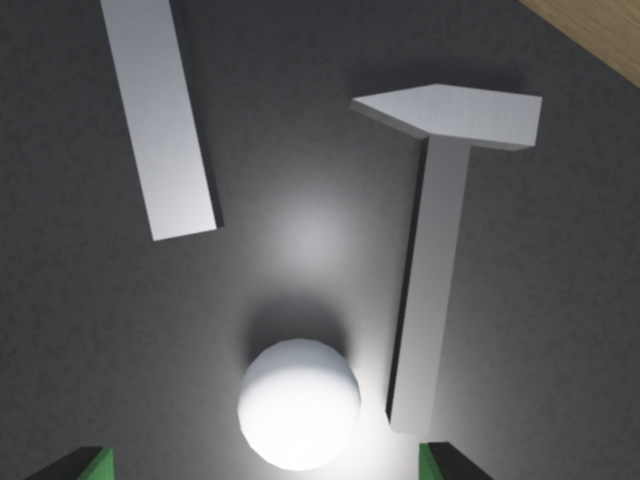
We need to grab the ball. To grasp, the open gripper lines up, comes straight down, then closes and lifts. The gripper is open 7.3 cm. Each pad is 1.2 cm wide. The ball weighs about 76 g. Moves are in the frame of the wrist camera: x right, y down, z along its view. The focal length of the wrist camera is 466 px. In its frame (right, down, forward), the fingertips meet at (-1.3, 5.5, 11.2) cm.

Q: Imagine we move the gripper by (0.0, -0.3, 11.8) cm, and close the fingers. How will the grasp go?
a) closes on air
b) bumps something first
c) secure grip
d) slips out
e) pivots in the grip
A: d

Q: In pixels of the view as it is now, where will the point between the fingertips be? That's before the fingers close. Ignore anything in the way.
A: (294, 344)

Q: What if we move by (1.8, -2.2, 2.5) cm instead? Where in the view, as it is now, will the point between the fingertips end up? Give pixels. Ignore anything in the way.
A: (336, 350)

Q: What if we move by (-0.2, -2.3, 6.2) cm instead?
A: (281, 325)

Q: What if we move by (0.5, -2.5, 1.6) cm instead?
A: (290, 347)
